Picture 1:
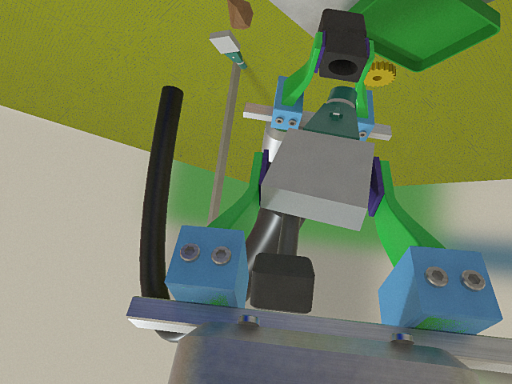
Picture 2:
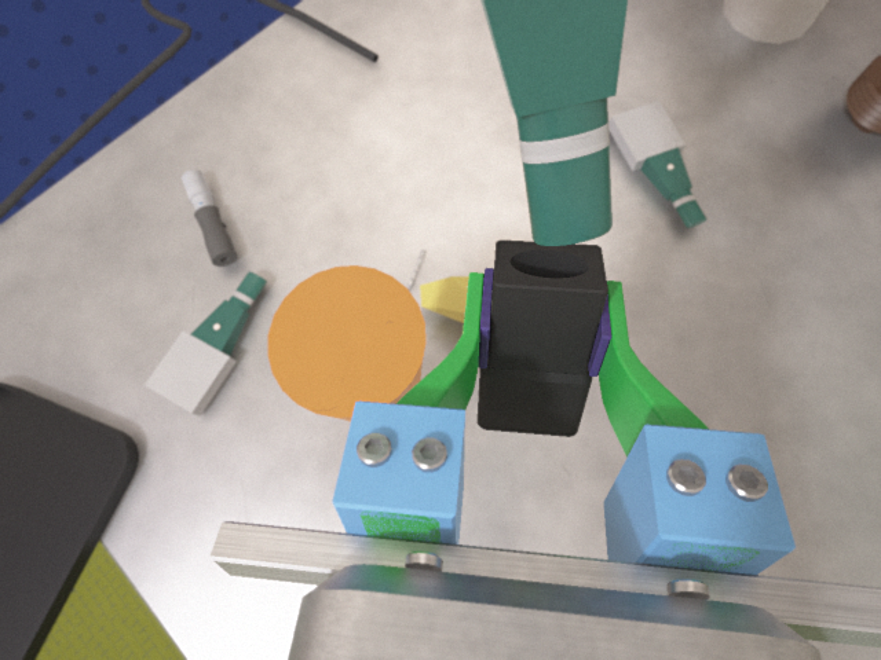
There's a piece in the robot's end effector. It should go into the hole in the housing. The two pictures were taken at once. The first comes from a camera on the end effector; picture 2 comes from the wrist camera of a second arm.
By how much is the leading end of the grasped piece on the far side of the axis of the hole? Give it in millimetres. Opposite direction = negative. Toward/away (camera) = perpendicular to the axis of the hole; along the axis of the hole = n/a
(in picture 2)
-6

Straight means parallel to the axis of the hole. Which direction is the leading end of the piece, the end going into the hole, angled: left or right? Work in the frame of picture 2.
right

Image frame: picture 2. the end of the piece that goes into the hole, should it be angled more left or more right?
left

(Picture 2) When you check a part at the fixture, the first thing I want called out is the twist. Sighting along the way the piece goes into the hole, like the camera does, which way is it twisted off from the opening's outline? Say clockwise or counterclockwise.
counterclockwise

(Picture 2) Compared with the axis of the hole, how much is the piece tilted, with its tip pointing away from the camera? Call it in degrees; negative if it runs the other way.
-6

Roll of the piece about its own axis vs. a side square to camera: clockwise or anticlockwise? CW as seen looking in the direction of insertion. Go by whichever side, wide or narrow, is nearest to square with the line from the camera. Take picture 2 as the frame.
anticlockwise

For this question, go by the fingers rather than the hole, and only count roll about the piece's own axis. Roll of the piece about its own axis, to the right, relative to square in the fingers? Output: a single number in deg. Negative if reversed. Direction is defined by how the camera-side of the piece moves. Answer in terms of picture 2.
-1
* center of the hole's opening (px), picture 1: (342, 67)
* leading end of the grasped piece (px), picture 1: (344, 92)
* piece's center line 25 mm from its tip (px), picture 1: (337, 116)
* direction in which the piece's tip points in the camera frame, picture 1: [0.32, -0.64, 0.70]
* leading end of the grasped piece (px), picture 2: (572, 234)
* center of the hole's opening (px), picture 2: (549, 263)
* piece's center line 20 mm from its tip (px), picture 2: (561, 112)
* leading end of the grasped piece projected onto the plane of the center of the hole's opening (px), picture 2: (562, 286)
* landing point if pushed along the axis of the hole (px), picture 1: (343, 79)
